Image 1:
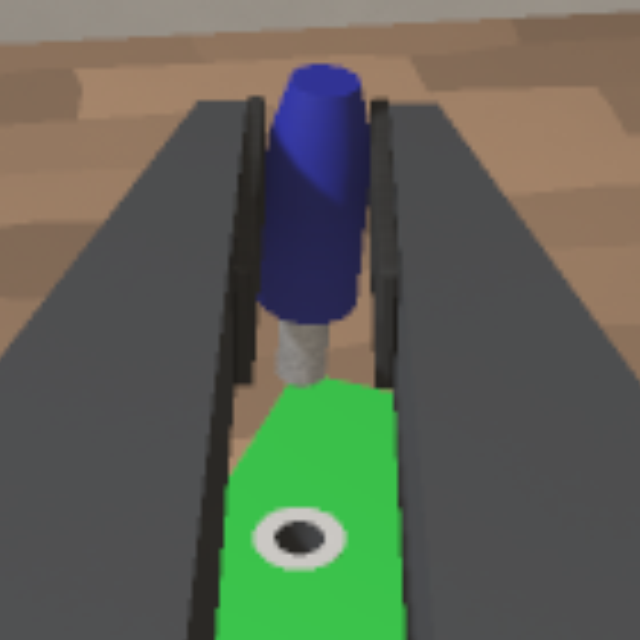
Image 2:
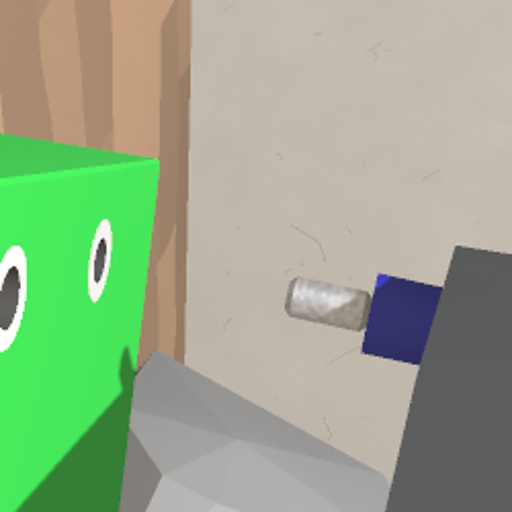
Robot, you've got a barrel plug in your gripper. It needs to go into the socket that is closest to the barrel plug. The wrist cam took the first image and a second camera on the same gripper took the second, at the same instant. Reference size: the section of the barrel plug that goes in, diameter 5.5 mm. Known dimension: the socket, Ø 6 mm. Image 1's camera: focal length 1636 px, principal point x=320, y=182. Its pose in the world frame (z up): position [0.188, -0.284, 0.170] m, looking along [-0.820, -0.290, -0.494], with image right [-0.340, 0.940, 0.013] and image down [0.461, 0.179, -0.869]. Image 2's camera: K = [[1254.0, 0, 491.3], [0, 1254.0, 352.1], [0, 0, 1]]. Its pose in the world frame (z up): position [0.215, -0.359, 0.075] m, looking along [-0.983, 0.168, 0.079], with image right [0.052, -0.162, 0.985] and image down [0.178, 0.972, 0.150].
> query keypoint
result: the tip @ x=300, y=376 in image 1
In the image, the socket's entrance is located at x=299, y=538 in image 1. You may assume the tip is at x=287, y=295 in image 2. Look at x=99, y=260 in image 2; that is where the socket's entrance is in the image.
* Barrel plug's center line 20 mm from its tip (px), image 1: x=313, y=225
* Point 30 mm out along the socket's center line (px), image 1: x=301, y=331
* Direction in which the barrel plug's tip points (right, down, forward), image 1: [-0.07, 0.86, 0.51]
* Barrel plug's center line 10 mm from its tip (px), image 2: x=362, y=311
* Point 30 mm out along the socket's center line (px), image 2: x=326, y=295
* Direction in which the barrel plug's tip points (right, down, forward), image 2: [-0.97, -0.21, -0.09]
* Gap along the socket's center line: 25.0 mm
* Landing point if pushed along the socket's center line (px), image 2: x=96, y=265
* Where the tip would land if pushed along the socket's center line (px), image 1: x=298, y=547
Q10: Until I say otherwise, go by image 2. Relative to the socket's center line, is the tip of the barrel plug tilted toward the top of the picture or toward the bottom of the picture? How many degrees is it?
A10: 4° up
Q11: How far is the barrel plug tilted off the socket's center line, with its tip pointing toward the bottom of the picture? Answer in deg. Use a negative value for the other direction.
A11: -4
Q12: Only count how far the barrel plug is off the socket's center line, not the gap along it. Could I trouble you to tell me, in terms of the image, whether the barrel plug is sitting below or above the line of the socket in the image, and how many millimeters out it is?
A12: Below, 0.7 mm
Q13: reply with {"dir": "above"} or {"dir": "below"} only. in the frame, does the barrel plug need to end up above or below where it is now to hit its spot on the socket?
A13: {"dir": "above"}
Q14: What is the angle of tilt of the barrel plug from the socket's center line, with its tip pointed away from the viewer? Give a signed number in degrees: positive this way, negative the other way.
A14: -1
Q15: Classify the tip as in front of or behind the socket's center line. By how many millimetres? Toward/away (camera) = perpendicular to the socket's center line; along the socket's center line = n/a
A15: 1.5 mm in front
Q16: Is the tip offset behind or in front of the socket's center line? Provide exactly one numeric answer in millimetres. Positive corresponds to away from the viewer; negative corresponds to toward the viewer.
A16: -1.5
